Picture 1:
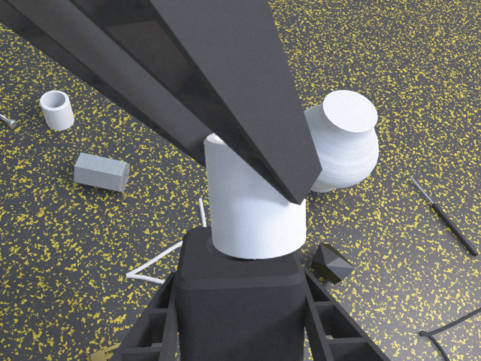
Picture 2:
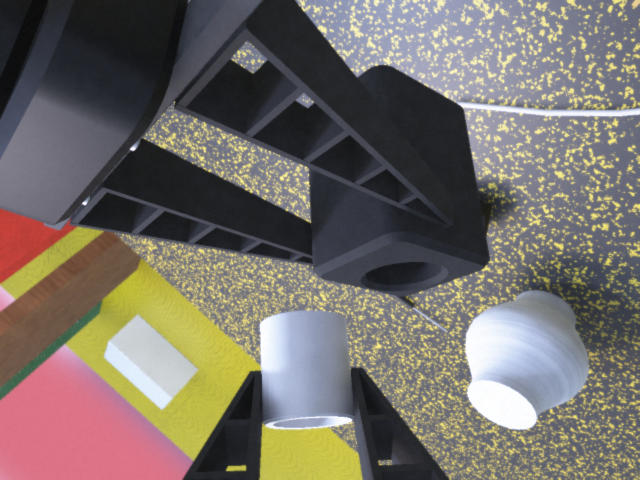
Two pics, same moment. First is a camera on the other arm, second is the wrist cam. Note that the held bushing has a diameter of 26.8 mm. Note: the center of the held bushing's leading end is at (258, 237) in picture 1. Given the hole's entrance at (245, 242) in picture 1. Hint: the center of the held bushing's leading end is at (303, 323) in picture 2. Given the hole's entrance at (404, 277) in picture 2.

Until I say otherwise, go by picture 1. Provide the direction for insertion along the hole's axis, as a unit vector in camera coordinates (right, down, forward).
[0.03, 0.96, 0.29]

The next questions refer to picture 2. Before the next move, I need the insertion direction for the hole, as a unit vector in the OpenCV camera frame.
[-0.04, -0.92, 0.38]

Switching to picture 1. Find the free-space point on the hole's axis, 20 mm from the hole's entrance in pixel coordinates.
(244, 196)

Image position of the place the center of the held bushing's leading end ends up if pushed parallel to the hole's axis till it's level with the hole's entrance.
(259, 308)

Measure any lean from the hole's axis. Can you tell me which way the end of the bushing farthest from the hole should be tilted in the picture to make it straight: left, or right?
Right

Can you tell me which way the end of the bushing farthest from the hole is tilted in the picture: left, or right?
Left

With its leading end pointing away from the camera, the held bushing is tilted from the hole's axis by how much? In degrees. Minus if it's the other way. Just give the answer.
0.6

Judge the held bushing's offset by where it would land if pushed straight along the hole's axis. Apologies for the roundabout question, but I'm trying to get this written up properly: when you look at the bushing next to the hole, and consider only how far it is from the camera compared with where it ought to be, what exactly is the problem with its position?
It's too close to the camera

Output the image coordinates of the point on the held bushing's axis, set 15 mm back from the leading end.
(256, 187)

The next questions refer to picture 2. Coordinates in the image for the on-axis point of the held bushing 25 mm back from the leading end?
(308, 405)

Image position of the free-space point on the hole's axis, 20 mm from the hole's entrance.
(409, 329)

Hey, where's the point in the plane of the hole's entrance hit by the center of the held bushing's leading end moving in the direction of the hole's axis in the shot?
(300, 253)

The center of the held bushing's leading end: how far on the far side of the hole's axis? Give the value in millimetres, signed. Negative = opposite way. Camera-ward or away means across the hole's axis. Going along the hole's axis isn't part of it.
-32

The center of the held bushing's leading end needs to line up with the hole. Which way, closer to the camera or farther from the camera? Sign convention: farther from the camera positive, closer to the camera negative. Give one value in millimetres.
32
